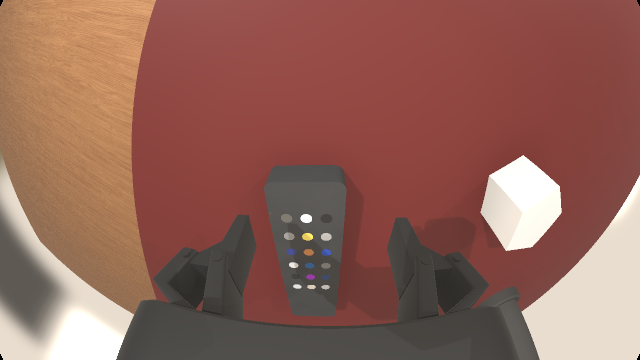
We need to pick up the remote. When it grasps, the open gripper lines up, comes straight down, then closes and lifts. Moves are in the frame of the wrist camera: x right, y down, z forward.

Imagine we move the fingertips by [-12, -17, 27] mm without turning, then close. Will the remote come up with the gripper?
Yes.

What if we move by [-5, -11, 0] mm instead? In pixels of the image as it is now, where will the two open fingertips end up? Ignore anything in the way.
[242, 210] and [381, 213]

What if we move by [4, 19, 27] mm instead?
[272, 251] and [382, 253]
